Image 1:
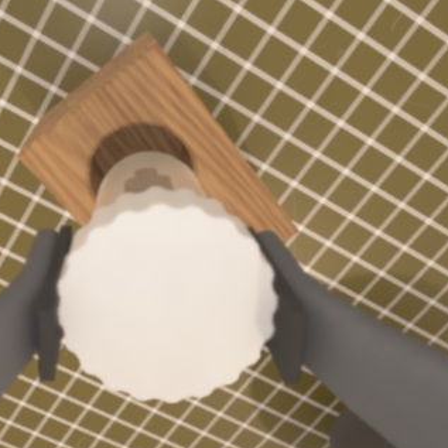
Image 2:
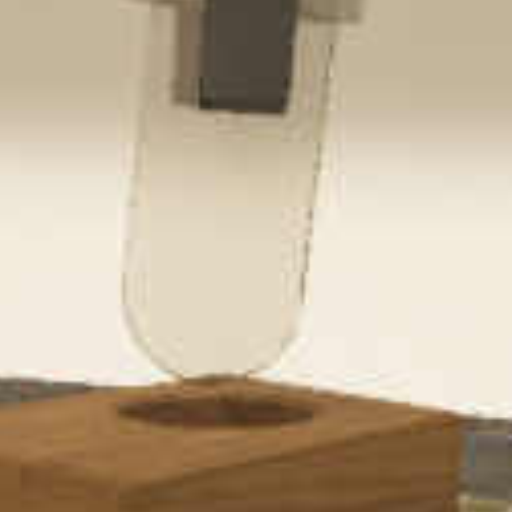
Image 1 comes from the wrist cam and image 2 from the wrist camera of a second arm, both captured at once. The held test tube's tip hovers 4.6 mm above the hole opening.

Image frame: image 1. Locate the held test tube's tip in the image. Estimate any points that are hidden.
[147, 189]
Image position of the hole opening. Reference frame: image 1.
[141, 176]
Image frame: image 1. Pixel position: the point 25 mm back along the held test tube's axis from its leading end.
[152, 218]
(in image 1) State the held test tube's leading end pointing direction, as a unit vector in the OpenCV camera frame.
[0.03, -0.25, 0.97]
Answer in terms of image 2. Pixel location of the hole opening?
[216, 409]
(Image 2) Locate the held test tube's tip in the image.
[202, 382]
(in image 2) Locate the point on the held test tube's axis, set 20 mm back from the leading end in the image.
[216, 257]
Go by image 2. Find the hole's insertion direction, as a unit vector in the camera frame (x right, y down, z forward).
[-0.01, 0.97, 0.24]
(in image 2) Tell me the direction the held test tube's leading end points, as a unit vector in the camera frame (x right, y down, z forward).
[-0.11, 0.97, 0.22]
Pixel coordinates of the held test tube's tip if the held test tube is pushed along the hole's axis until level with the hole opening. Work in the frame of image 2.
[202, 411]
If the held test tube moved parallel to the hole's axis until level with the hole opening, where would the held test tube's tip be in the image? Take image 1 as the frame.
[146, 183]
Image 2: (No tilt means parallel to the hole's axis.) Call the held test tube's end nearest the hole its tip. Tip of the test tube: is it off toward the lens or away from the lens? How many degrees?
Toward the lens, 2°
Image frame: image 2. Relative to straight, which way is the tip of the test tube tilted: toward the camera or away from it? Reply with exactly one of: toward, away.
toward
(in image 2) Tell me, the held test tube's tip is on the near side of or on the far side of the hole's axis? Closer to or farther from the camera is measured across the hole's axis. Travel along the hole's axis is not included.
near side
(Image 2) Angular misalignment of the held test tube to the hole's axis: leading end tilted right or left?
left
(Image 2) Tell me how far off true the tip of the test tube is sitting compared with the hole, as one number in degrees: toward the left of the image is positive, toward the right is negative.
6°
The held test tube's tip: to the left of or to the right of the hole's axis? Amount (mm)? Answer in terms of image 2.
2 mm left
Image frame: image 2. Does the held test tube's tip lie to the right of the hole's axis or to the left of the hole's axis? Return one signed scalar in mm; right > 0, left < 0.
-2
